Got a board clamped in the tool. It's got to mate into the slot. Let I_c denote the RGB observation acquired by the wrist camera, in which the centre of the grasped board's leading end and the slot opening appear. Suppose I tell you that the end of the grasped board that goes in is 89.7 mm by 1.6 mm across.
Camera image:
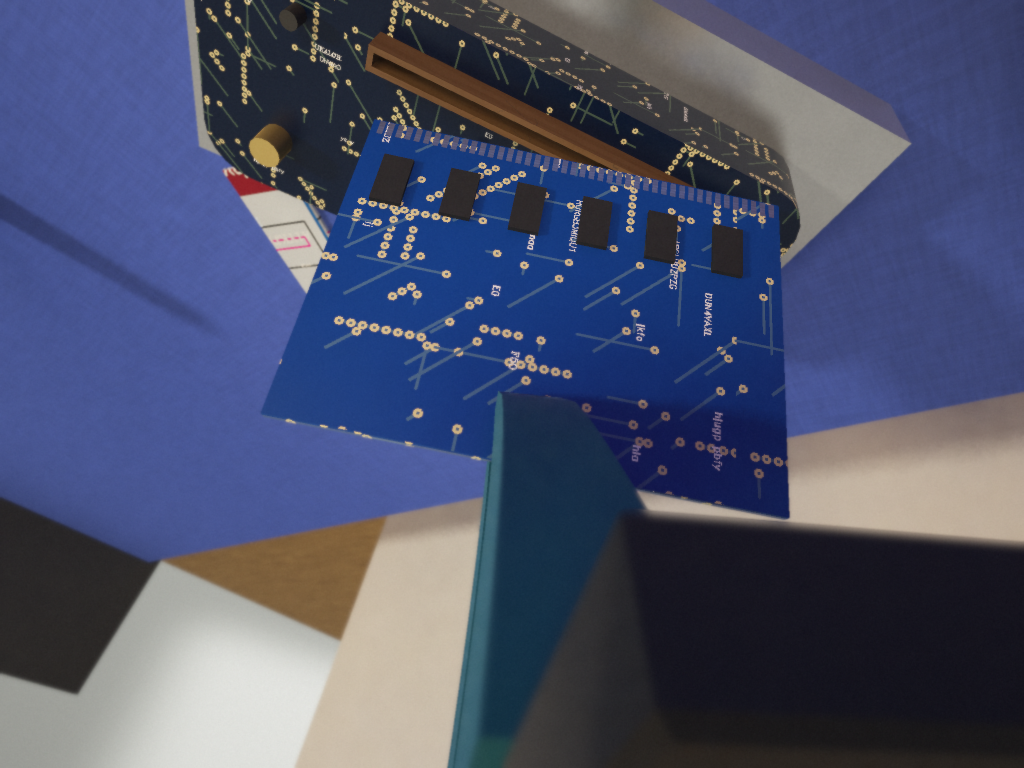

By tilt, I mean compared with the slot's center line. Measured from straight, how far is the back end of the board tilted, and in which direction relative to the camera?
15°, away from the camera

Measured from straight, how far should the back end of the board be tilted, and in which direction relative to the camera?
15°, toward the camera

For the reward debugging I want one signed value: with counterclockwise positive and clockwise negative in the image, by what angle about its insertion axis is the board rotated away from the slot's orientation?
12°

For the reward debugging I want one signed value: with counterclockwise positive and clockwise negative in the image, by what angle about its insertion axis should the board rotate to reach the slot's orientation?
-12°

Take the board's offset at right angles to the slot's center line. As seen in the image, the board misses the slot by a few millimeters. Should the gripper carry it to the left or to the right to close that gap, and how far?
To the left, 2.5 mm

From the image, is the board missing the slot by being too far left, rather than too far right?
No

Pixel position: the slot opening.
[568, 155]

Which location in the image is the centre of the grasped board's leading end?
[578, 165]

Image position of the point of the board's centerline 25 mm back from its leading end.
[562, 257]

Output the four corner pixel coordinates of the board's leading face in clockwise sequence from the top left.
[385, 120], [768, 203], [765, 208], [385, 126]

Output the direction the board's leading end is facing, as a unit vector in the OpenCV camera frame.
[0.17, -0.90, 0.41]

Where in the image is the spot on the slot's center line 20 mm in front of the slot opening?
[555, 205]

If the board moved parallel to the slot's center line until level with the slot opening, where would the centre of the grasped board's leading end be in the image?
[579, 158]

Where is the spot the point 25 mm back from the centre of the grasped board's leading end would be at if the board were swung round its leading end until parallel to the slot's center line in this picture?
[562, 231]

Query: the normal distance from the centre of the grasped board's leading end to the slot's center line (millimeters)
2.5 mm
